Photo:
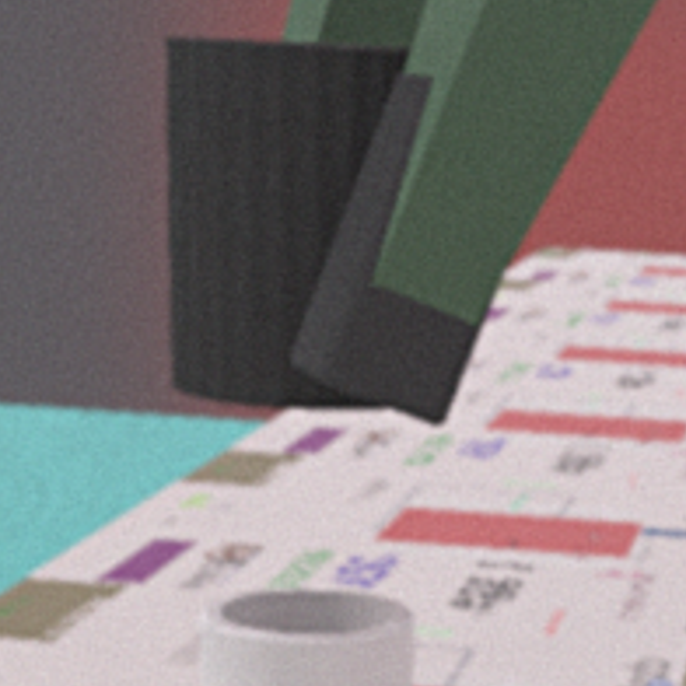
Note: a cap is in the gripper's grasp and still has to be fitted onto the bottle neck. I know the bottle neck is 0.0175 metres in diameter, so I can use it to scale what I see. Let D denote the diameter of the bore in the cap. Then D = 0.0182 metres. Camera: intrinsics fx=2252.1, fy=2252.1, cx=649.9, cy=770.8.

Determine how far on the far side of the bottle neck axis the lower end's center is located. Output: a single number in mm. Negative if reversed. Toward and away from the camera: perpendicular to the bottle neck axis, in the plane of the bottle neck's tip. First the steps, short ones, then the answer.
Lower end at [316, 387], bottle neck at [308, 611]
Gap along the axis ≈ 17.5 mm
Pushed straight on, it lands at [315, 593]
Its miss has a component of 18.2 px away from the camera
Scale that way ≈ 2.96 px/mm
Offset = 18.2 / 2.96 = 6.1 mm
Final answer: 6.1

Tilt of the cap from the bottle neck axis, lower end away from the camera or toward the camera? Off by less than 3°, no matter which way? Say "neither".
neither

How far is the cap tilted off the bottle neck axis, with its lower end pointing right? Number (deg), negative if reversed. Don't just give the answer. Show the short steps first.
Lower end at [316, 387]
20 mm back along its center line: [317, 136]
If it were straight, that would be at [317, 136]
The difference has a component of 0.0 px right
At about 12.67 px/mm, that's 0.0 / 12.67 = 0.0 mm
Its back end leans asin(0.0 / 20) = 0° that way
Final answer: 0
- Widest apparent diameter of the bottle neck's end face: 214 px
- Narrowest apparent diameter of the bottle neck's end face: 53 px
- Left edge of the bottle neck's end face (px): [200, 610]
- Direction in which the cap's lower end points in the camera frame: [-0.05, 0.95, 0.31]
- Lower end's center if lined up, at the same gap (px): [308, 399]
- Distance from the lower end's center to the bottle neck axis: 6.2 mm
